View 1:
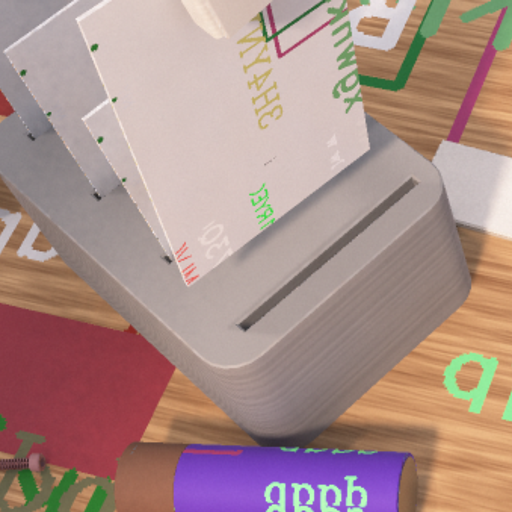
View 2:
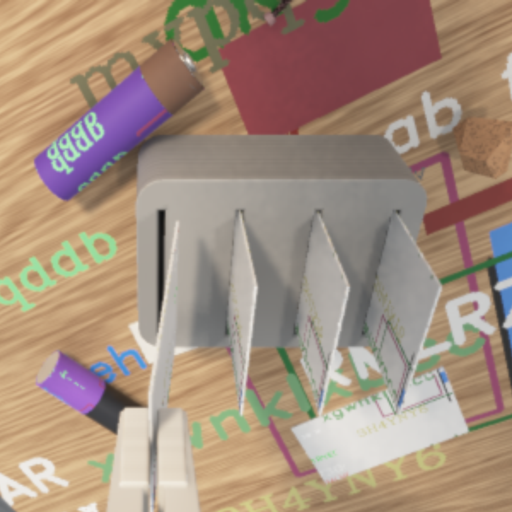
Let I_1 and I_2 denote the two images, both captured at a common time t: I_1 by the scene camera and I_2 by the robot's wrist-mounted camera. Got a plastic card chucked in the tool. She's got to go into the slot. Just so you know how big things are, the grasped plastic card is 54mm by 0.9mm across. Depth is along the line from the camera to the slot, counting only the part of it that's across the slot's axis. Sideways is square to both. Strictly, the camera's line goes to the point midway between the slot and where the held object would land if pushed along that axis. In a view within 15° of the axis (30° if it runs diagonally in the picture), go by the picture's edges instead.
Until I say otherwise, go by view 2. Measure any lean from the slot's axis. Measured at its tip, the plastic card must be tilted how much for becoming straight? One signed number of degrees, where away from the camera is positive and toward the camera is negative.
+4°
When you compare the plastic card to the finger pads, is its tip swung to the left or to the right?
Right
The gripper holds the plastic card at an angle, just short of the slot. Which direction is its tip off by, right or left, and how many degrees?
Right, 6 degrees
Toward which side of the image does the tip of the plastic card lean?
Right
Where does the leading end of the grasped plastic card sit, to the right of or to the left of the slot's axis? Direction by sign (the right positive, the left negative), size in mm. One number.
5.6
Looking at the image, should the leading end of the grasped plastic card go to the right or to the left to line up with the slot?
Left
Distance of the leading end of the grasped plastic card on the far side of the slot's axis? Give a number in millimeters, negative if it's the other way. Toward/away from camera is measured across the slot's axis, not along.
-5.2
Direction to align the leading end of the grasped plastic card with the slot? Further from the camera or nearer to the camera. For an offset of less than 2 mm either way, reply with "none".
Further
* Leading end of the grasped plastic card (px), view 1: (281, 215)
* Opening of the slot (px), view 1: (330, 250)
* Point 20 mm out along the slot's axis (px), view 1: (308, 201)
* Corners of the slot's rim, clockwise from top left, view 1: (237, 323), (411, 175), (418, 181), (245, 329)
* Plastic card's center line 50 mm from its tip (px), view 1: (242, 72)
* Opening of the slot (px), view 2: (161, 277)
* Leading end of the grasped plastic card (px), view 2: (176, 286)
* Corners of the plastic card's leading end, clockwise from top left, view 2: (176, 224), (178, 224), (175, 339), (173, 339)
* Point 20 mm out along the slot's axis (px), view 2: (161, 305)
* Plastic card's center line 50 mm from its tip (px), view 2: (163, 376)
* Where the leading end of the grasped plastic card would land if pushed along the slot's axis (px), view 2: (175, 265)
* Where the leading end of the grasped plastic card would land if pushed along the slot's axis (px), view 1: (298, 252)
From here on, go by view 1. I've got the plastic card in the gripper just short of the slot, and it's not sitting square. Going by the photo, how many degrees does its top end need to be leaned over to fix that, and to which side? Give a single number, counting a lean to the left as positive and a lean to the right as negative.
6°
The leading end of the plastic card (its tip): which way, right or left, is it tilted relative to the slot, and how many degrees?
Left, 6°
